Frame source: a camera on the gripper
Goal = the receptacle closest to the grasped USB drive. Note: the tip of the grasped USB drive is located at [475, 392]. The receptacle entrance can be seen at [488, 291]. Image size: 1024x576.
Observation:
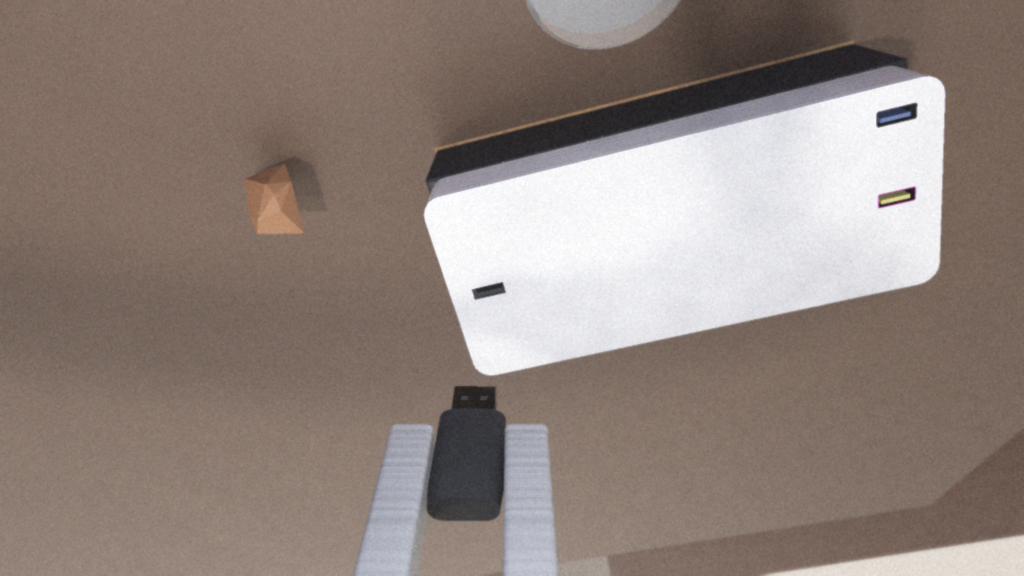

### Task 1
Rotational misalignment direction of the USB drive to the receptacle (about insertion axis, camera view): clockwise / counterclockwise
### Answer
clockwise
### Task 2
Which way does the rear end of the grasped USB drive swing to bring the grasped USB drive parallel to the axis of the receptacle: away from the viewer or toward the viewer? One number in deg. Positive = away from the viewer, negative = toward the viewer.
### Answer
-2
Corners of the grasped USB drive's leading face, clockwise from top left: [454, 385], [496, 385], [496, 398], [455, 398]
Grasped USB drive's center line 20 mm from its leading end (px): [470, 439]
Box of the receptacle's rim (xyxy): [471, 281, 506, 300]
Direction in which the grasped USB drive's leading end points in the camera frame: [0.02, -0.47, 0.88]
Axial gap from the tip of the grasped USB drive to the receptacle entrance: 64.5 mm
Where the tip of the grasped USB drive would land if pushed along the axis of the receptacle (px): [484, 290]
